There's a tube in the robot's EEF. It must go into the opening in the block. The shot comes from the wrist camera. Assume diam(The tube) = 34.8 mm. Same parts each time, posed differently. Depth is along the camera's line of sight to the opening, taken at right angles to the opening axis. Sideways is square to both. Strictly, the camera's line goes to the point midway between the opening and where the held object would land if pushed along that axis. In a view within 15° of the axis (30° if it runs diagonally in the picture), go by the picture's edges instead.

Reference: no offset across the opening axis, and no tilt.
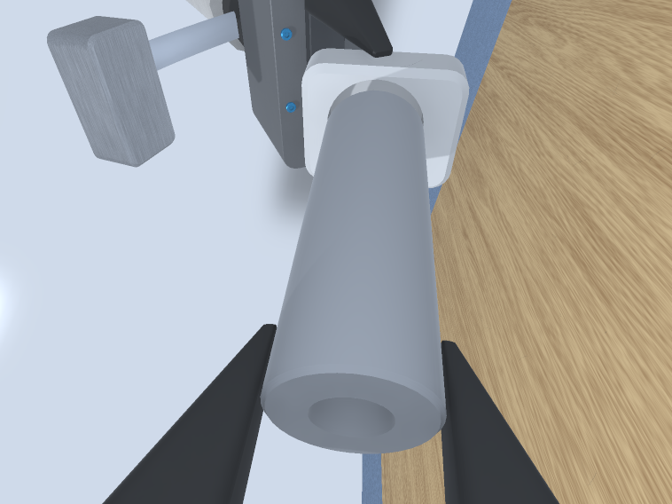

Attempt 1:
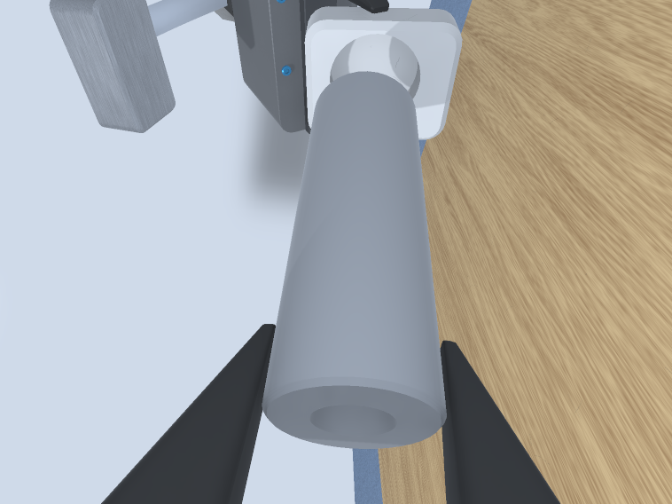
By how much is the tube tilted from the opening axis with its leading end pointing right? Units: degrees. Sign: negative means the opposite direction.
2

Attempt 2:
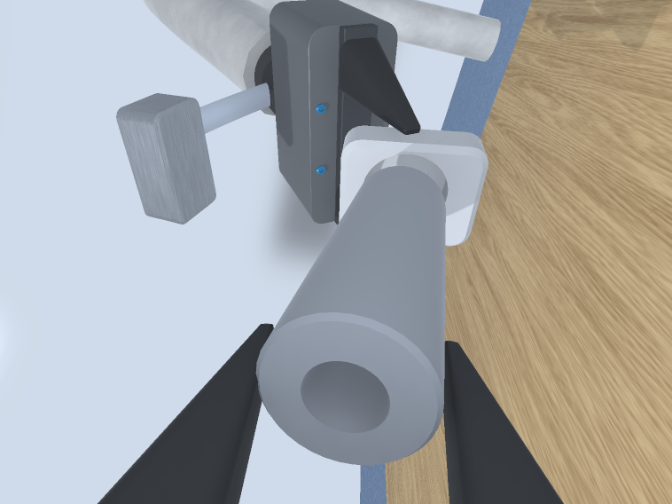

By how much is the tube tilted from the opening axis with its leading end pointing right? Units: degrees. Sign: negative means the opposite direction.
6

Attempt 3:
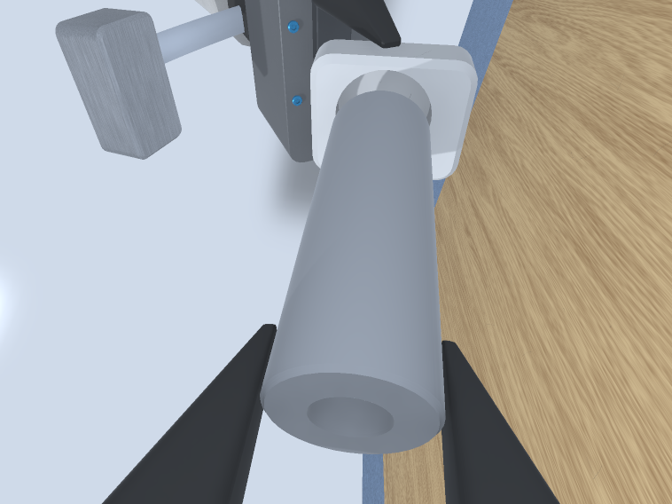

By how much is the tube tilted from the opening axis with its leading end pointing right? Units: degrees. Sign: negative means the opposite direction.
1

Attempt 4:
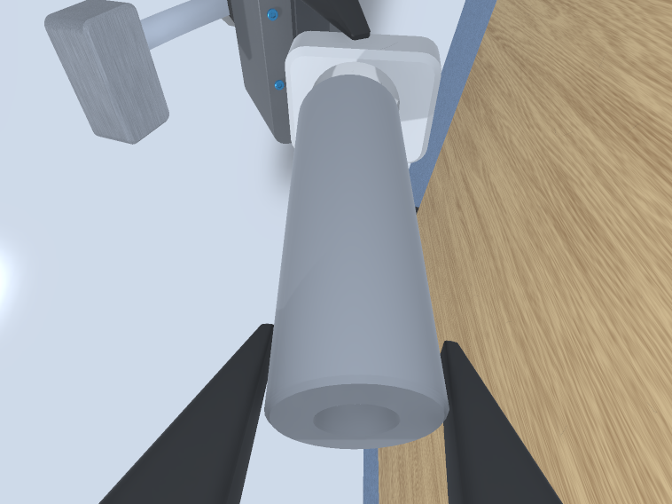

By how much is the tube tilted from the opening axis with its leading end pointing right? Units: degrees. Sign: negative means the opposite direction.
-6

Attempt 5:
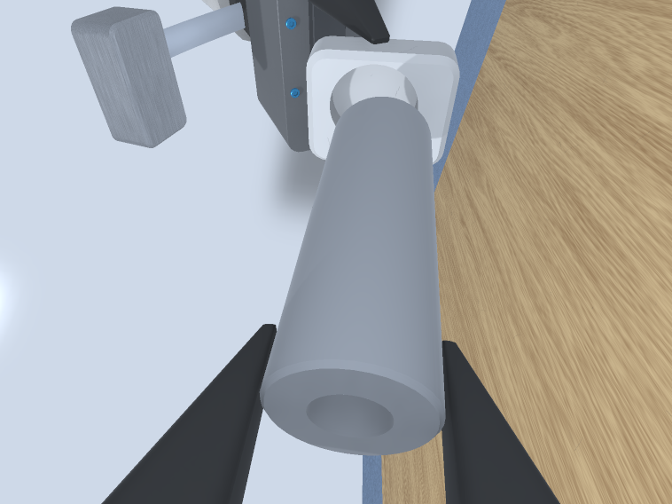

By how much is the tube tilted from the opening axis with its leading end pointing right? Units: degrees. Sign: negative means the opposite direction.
2

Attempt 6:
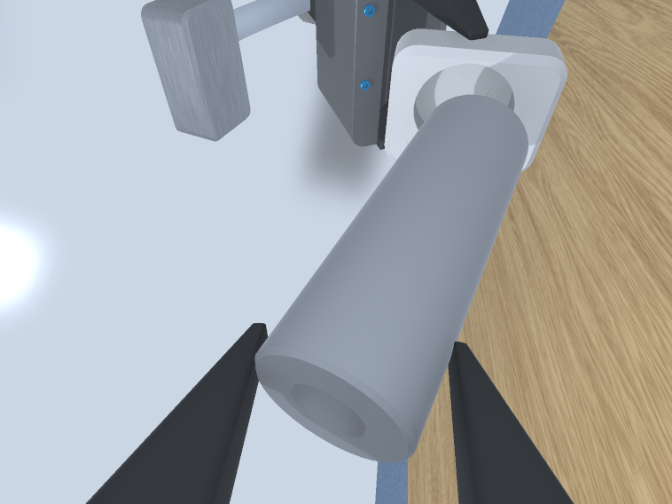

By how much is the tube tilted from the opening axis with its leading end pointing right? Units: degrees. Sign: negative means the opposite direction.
17

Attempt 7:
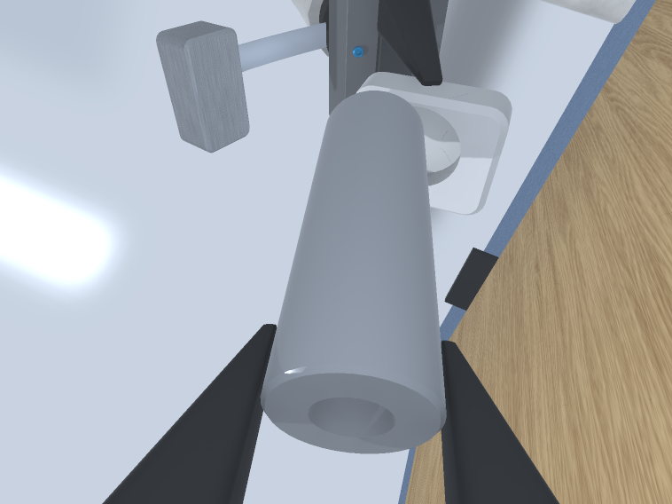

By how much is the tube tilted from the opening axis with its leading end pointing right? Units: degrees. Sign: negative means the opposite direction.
-14
